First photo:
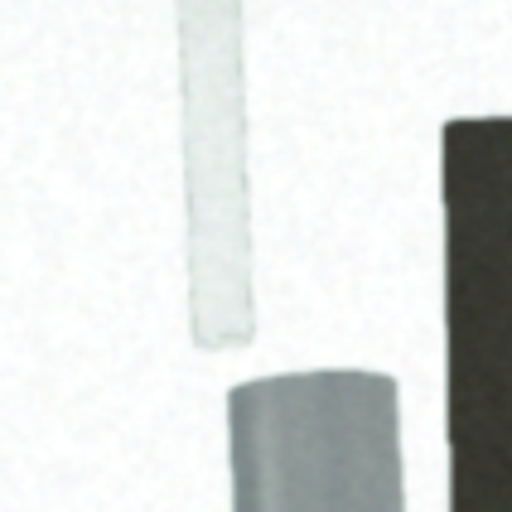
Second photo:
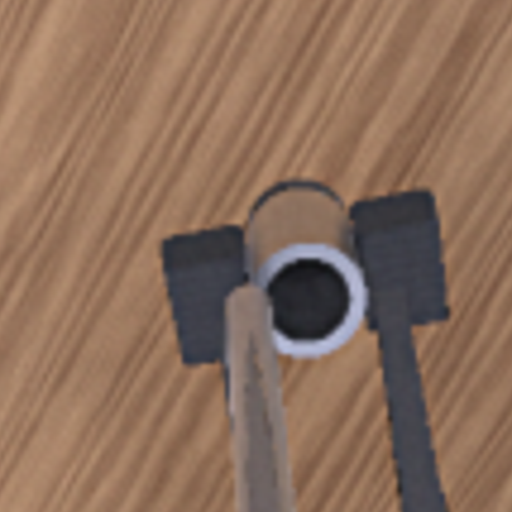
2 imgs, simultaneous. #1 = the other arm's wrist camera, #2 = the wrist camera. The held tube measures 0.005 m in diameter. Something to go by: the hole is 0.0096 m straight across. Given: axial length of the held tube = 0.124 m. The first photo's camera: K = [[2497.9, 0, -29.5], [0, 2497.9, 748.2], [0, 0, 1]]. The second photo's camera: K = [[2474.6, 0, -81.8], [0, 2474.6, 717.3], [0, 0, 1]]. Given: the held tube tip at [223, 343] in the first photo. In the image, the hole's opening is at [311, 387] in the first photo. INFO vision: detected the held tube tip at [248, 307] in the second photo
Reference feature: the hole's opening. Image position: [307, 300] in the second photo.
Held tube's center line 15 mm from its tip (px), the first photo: [215, 147]
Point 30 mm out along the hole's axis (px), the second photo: [316, 371]
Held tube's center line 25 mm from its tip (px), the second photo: [253, 367]
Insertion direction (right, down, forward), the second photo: [0.11, -0.39, 0.91]
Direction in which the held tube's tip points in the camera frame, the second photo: [0.10, -0.39, 0.91]
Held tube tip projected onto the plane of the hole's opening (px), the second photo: [248, 298]
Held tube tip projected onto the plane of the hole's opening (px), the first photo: [226, 398]
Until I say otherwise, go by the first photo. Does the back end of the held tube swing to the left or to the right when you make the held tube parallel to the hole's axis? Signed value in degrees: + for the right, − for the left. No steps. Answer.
-0.6
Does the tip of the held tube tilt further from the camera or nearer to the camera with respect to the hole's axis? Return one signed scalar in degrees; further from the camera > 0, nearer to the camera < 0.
0.4
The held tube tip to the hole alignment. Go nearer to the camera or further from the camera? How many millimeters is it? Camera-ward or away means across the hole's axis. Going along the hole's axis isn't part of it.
2 mm nearer
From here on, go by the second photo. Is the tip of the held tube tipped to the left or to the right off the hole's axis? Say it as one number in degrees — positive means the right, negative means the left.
-0.6
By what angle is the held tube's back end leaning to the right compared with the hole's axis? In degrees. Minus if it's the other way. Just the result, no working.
0.6
